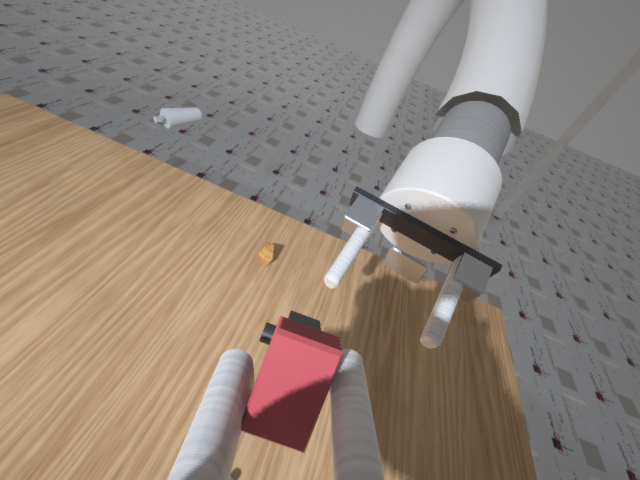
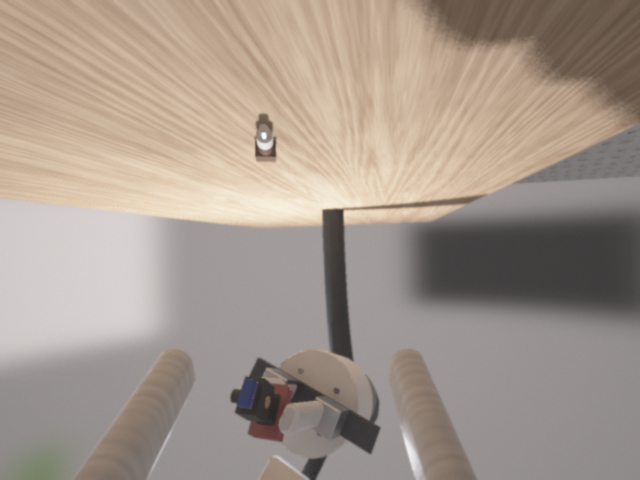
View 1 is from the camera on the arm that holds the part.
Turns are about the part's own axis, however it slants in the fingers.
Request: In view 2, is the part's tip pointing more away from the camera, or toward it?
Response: toward
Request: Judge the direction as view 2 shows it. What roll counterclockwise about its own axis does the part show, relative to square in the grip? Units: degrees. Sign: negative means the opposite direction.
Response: 21.0
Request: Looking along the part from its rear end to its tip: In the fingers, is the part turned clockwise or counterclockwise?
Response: clockwise
